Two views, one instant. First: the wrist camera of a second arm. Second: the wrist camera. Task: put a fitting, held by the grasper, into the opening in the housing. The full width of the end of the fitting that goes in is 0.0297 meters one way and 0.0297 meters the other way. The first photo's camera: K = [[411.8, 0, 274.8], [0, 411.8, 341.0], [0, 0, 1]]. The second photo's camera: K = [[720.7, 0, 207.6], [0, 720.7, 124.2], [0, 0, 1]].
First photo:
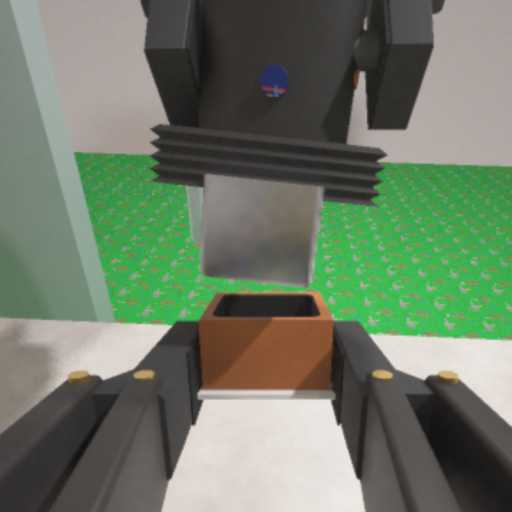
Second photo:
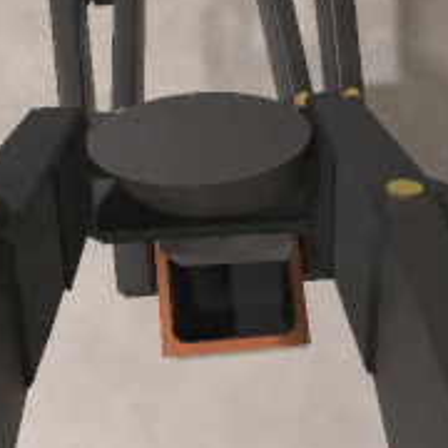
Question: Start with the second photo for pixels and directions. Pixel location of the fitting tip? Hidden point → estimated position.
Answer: [231, 207]
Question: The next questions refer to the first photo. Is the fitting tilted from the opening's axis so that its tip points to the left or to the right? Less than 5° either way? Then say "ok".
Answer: left
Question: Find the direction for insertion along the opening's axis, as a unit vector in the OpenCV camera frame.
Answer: [0.00, 0.95, 0.32]
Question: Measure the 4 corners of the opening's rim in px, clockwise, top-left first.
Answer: [225, 294], [310, 294], [319, 316], [212, 316]
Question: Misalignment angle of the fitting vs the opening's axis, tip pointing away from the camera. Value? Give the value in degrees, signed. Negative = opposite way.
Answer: 1
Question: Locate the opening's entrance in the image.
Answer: [267, 304]
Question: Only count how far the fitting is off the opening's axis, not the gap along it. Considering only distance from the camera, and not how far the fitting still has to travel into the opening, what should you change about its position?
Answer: Move it farther from the camera
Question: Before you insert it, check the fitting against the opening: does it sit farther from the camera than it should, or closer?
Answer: Closer
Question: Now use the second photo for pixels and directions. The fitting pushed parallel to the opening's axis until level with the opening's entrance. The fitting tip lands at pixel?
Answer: [230, 215]
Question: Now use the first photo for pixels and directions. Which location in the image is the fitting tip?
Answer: [259, 273]
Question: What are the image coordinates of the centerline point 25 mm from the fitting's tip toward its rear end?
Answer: [267, 182]
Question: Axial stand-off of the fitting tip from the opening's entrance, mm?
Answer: 13.3 mm
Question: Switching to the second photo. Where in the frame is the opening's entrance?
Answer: [229, 275]
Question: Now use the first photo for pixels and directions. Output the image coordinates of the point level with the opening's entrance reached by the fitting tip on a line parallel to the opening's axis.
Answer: [260, 317]
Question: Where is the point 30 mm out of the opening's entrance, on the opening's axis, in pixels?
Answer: [266, 212]
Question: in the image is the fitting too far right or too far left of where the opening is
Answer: too far left
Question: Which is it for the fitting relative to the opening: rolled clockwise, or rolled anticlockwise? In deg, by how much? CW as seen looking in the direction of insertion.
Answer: 3° clockwise
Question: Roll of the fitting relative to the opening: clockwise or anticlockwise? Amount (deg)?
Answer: 3° clockwise
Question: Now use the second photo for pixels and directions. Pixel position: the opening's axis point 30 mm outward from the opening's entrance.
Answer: [231, 263]
